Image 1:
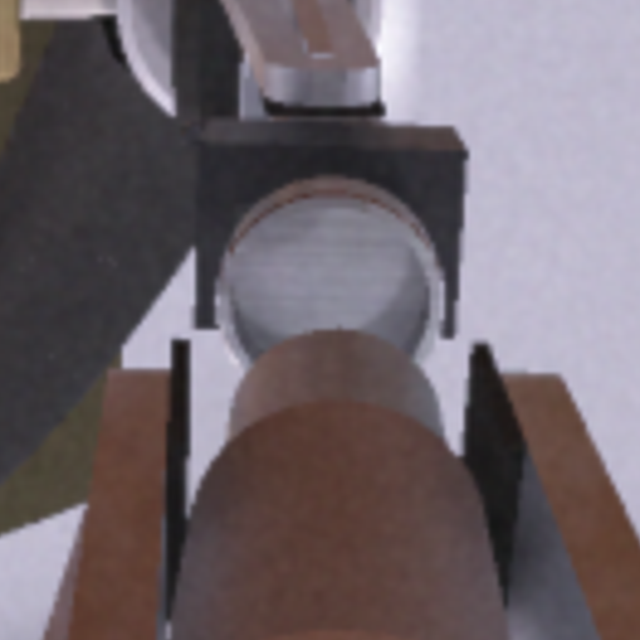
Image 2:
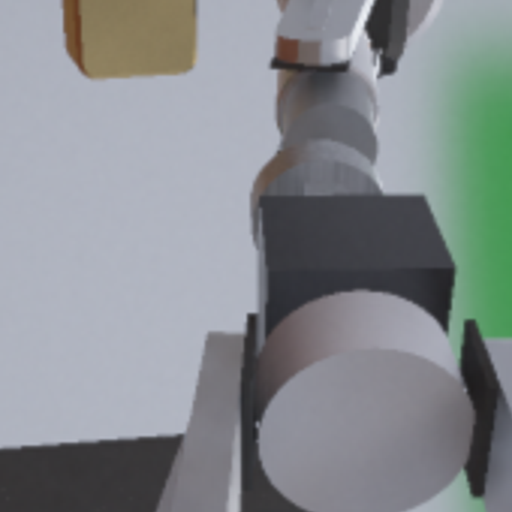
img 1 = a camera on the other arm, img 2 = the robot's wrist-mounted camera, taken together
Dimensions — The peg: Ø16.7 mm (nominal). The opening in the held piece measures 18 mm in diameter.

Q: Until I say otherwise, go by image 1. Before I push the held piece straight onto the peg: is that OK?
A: Not yet. Tilt the held piece's back end 4.5° closer to the camera, pivoting on its leading end. Shift the held piece 2.7 mm farther from the camera. Then push it straight on.
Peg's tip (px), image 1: (335, 428)
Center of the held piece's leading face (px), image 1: (330, 305)
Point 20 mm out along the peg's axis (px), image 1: (333, 342)
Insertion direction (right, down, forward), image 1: [-0.06, 0.36, -0.93]
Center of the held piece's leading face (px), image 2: (316, 202)
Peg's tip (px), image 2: (330, 150)
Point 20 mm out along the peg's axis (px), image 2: (333, 198)
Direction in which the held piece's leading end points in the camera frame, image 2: [-0.03, -0.54, 0.84]
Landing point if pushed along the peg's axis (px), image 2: (314, 147)
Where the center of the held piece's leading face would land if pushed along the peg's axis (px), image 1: (330, 395)
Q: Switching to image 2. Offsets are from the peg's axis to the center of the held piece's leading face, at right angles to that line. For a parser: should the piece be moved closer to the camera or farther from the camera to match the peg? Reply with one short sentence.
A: It should be moved farther from the camera.
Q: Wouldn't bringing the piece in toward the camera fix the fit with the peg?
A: No
